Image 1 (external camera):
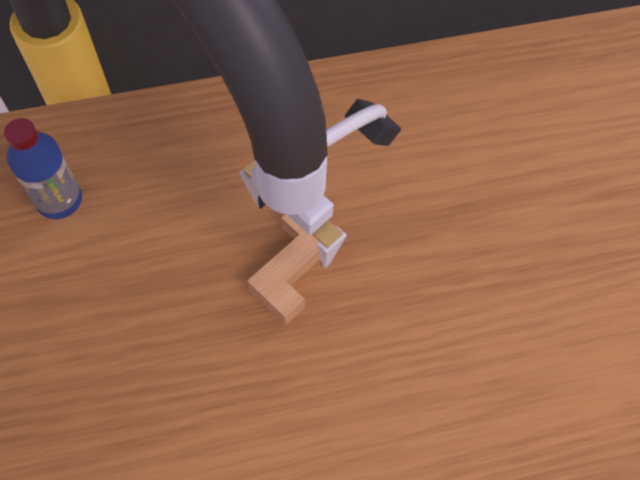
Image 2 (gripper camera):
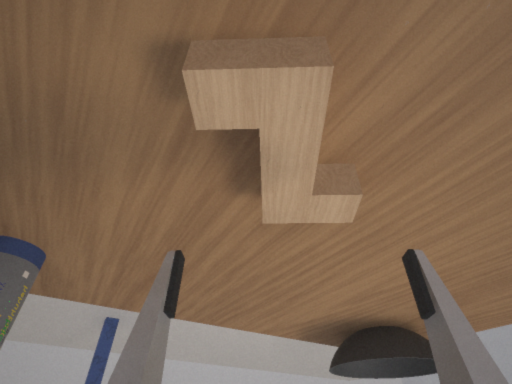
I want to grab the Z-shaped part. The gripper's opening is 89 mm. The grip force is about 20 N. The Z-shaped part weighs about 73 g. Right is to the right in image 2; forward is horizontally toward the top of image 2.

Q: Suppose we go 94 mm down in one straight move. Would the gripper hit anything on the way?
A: Yes
